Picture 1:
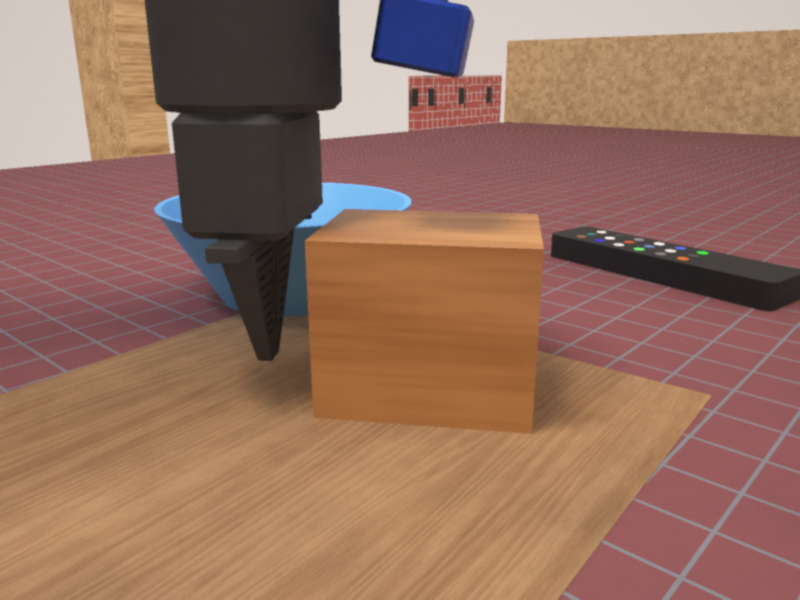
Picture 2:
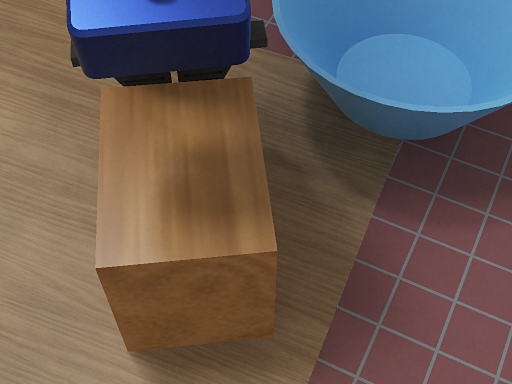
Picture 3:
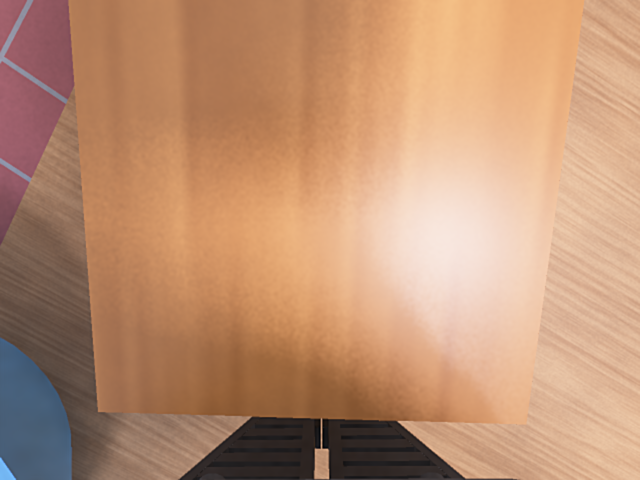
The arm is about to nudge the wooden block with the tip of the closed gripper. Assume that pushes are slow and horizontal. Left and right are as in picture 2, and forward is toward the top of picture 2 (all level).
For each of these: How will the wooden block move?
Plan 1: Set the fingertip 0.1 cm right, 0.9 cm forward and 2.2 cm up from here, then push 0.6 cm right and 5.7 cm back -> It slides along with almost no turn.
